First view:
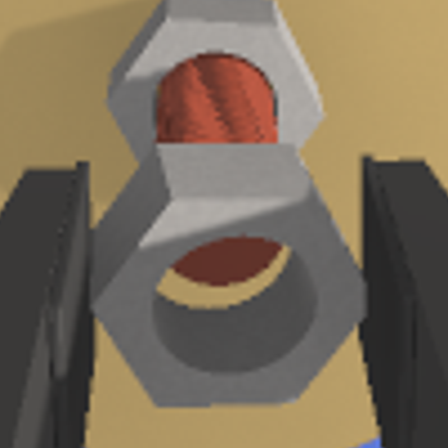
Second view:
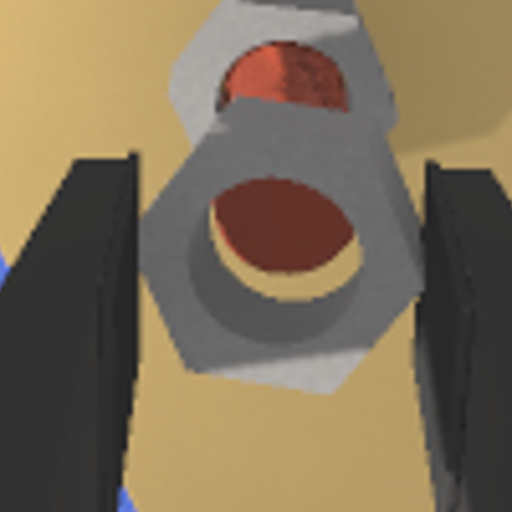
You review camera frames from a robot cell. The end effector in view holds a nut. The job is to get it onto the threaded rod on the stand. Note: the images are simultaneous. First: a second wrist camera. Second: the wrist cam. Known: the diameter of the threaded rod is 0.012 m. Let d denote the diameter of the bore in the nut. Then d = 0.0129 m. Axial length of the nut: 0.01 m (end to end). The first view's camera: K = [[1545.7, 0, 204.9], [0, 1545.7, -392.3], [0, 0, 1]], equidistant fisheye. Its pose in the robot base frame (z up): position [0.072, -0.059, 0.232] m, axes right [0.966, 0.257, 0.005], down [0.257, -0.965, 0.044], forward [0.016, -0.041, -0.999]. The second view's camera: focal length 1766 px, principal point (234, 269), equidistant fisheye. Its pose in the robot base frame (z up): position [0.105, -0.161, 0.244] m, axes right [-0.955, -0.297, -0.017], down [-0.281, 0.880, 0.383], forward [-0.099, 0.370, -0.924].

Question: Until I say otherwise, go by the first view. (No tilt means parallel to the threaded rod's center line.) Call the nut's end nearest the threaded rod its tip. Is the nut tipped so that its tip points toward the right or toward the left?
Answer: Its tip points toward the left.

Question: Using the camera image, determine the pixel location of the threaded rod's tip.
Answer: (218, 228)

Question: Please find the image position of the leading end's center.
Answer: (215, 243)

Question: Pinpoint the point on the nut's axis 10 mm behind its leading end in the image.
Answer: (235, 305)

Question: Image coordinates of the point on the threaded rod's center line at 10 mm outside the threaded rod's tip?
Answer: (220, 282)

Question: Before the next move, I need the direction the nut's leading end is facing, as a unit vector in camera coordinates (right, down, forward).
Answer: [-0.15, -0.11, 0.98]

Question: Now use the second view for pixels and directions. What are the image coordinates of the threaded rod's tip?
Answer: (286, 210)

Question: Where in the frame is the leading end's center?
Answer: (291, 222)

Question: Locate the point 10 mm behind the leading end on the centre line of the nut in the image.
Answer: (274, 261)

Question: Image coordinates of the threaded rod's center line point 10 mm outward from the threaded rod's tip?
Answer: (288, 257)

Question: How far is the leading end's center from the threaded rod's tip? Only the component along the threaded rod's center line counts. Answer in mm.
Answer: 3 mm

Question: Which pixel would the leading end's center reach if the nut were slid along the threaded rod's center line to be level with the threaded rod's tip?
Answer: (291, 210)

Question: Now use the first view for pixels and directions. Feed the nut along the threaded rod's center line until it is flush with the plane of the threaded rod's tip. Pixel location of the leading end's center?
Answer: (214, 229)
